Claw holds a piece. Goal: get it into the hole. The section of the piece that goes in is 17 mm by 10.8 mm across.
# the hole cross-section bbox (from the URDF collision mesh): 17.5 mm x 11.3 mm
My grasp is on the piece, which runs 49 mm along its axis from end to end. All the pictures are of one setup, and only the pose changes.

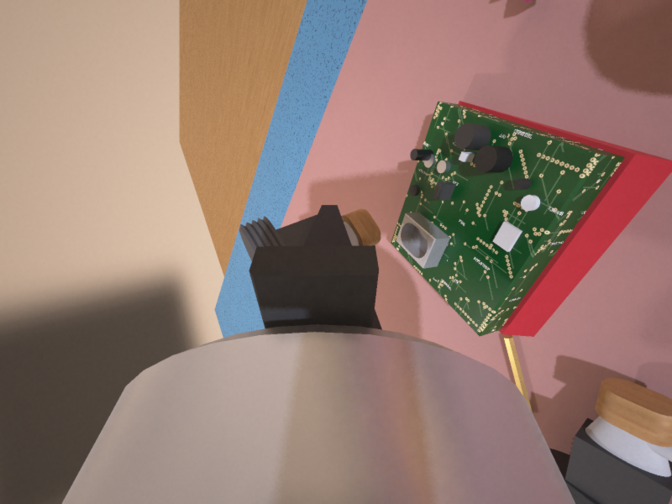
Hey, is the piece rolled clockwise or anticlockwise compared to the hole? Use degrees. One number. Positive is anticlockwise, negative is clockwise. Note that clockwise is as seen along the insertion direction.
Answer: -28.2
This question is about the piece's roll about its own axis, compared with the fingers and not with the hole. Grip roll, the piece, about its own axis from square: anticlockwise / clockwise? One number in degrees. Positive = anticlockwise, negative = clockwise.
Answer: -28.2
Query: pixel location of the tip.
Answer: (369, 226)
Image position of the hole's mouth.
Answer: (413, 240)

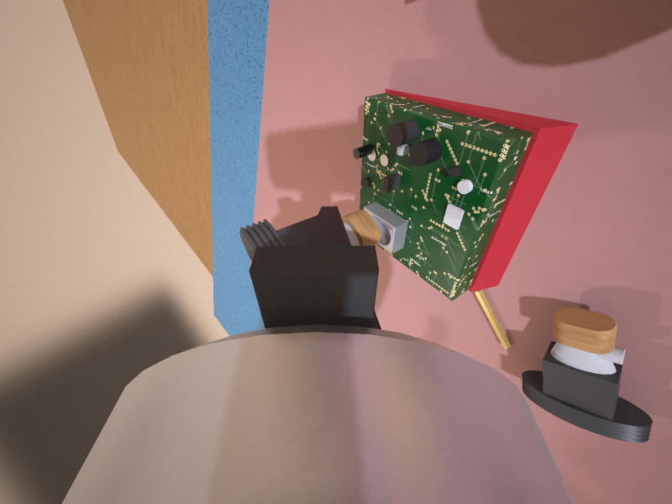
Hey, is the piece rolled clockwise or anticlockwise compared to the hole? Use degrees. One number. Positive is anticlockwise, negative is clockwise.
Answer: -23.5
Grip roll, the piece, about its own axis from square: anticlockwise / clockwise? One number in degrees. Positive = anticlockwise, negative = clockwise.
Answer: -23.5
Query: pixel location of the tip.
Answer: (369, 226)
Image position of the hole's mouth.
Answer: (376, 230)

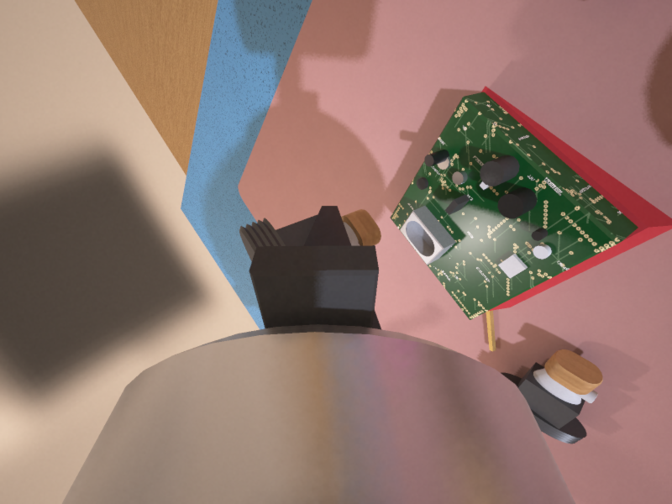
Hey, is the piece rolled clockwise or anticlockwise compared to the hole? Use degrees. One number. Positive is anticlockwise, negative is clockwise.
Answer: -1.7
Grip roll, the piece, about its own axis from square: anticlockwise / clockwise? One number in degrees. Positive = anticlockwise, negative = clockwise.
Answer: -24.4
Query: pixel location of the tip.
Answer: (369, 226)
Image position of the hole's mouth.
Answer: (419, 238)

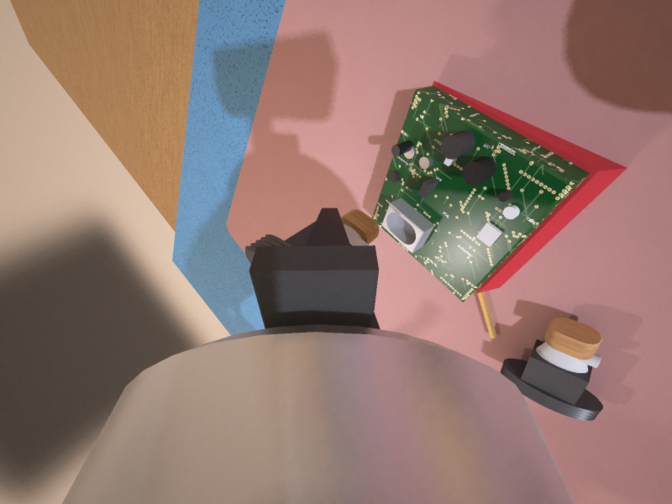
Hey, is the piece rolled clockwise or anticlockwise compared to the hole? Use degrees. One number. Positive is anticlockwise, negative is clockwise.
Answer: -1.3
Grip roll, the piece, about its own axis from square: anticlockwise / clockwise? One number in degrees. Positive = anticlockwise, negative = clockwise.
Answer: -15.3
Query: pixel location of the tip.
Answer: (364, 223)
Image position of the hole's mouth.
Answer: (400, 228)

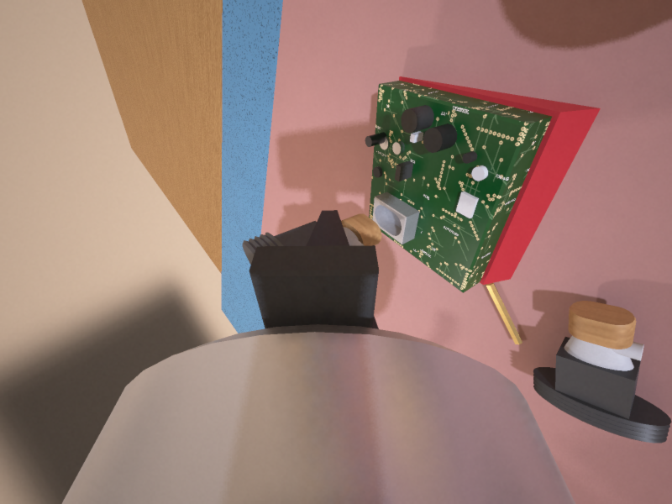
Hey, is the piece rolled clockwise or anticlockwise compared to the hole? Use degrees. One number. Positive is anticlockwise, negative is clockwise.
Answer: 0.0
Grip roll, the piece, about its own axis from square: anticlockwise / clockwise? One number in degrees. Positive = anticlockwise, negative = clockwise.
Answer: 0.0
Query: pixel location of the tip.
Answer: (369, 228)
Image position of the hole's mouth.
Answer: (387, 220)

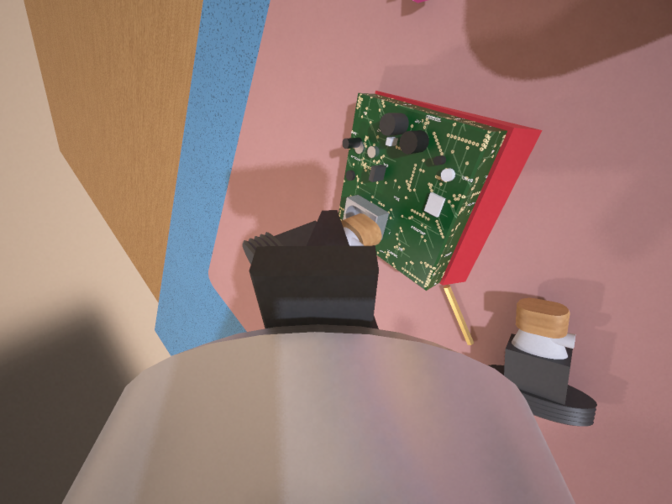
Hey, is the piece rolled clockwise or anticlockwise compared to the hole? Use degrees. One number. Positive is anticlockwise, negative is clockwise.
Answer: 0.2
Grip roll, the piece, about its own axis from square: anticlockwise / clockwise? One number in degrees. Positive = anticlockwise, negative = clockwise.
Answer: -0.4
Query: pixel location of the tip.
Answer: (369, 228)
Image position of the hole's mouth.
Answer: (358, 220)

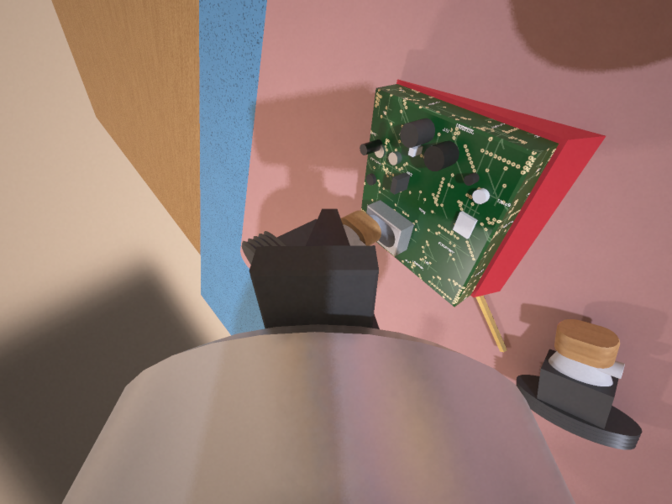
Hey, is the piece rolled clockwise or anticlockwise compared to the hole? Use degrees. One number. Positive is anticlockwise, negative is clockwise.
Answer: -4.8
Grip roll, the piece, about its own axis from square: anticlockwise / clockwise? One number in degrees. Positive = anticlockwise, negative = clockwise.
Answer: -9.7
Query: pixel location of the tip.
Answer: (367, 225)
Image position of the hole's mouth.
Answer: (380, 231)

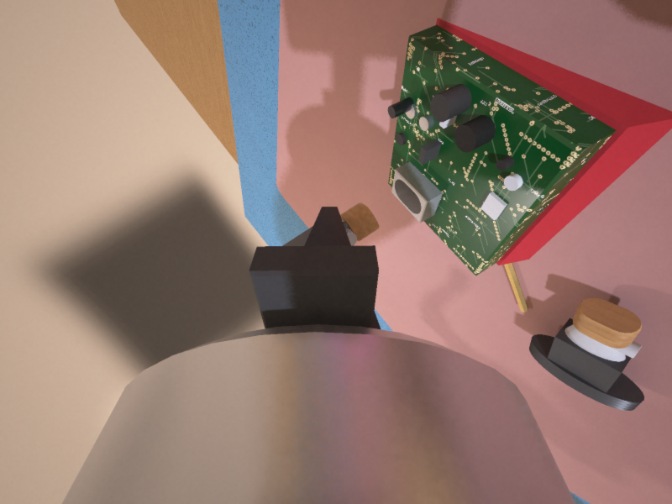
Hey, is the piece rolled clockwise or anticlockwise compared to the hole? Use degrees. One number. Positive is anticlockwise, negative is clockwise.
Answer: 41.1
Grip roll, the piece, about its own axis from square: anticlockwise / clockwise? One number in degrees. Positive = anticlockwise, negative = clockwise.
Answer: 22.6
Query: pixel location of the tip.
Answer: (369, 214)
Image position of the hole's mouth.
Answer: (407, 196)
